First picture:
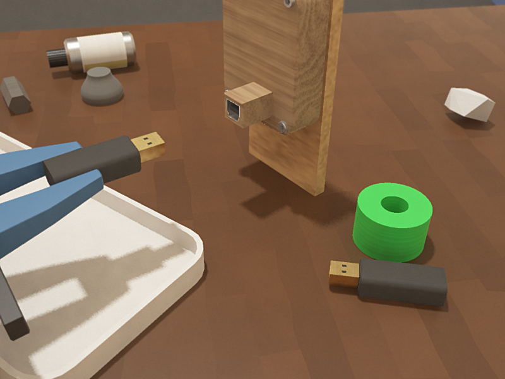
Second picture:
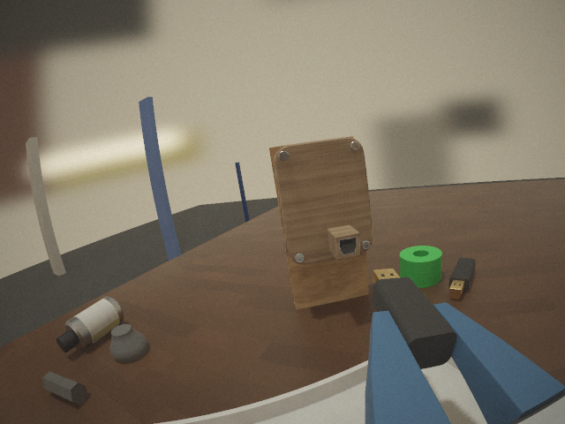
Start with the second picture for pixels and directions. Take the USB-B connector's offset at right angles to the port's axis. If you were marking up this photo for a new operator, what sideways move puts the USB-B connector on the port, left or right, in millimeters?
Left, 2.2 mm
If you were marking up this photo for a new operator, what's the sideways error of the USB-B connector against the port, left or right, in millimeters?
Right, 2.2 mm
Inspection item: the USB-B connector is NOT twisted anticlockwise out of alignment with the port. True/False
True
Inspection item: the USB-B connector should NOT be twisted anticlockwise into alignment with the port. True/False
False
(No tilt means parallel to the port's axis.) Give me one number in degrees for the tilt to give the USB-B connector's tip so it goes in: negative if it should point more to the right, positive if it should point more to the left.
+6°
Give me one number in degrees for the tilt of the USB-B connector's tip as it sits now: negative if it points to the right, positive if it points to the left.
-6°
